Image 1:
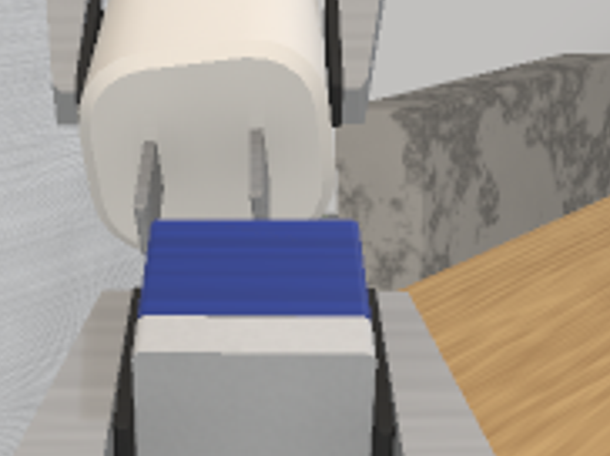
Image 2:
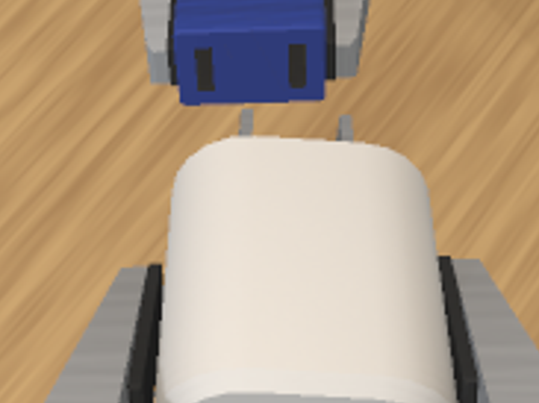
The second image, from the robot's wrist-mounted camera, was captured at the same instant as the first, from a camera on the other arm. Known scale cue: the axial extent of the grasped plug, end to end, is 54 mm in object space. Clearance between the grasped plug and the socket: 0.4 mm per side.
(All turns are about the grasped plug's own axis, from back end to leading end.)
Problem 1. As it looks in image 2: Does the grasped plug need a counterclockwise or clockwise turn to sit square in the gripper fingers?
counterclockwise
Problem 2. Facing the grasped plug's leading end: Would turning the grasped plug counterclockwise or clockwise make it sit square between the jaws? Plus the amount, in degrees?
clockwise, 7°
